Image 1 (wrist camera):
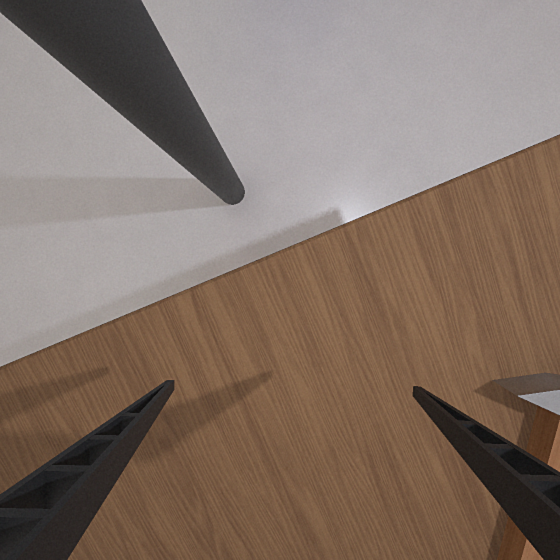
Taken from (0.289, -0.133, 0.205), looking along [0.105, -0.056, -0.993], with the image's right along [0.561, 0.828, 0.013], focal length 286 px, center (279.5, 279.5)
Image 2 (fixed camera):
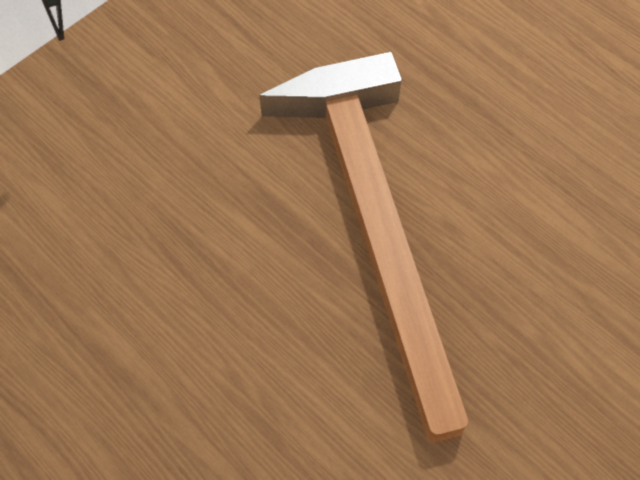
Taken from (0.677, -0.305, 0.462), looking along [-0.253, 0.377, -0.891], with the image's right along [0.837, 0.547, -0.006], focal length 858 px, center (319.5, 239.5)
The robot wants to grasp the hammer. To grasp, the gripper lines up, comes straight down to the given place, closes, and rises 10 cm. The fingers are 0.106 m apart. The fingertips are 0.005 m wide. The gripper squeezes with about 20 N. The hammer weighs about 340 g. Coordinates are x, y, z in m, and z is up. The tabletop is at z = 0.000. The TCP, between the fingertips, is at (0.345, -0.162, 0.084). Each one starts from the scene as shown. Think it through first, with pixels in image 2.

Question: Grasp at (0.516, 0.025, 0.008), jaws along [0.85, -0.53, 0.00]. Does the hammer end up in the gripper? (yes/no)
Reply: Open fingertips: (357, 5) and (430, 120)
Their height above the table: 0.008 m
Way in: clear.
Between the pads: nothing. They close 0.002 m to the side of it.
Answer: no

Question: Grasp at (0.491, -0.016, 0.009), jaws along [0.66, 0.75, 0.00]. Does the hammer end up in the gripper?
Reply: Open fingertips: (249, 104) and (405, 67)
Their height above the table: 0.009 m
Way in: clear.
The fingers overlap it by 0.014 m from their tips.
They meet a corner or a slope.
That's too steep for friction to hold.
Answer: No

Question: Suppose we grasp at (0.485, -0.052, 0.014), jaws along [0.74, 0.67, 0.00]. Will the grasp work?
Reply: Open fingertips: (205, 125) and (371, 104)
Their height above the table: 0.014 m
Way in: clear.
The fingers overlap it by 0.003 m from their tips.
Width at the pads: 0.020 m
Once gripped, the pads press on it head-on.
Weight: about 340 g
Center of mass: (347, 109), 0.002 m horizontally from the middle of where it's gripped
The pads can hold that.
Answer: Yes

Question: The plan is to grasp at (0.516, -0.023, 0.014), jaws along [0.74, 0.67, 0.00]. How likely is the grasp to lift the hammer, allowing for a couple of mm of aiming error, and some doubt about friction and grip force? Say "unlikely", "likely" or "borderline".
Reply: Open fingertips: (272, 115) and (436, 94)
Their height above the table: 0.014 m
Way in: clear.
The fingers overlap it by 0.003 m from their tips.
Width at the pads: 0.020 m
Once gripped, the pads press on it about 5° from head-on.
Weight: about 340 g
Center of mass: (347, 109), 0.002 m horizontally from the middle of where it's gripped
The pads can hold that.
Answer: likely

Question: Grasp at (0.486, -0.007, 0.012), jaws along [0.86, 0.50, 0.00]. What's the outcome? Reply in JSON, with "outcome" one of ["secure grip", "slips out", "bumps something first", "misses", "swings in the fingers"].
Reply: Open fingertips: (248, 67) and (410, 73)
Their height above the table: 0.012 m
Way in: clear.
The fingers overlap it by 0.011 m from their tips.
They meet a corner or a slope.
That's too steep for friction to hold.
Answer: {"outcome": "slips out"}
